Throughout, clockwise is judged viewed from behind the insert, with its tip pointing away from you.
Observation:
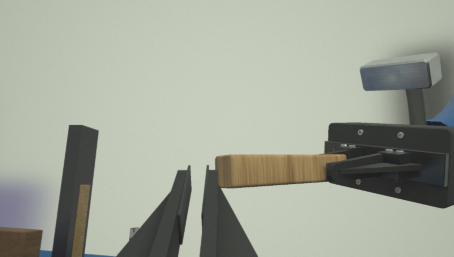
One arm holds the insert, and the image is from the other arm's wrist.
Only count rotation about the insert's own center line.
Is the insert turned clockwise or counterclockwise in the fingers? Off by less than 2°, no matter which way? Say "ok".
clockwise
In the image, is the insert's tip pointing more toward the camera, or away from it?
toward
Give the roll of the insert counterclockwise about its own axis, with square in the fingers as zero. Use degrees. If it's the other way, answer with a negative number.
-11
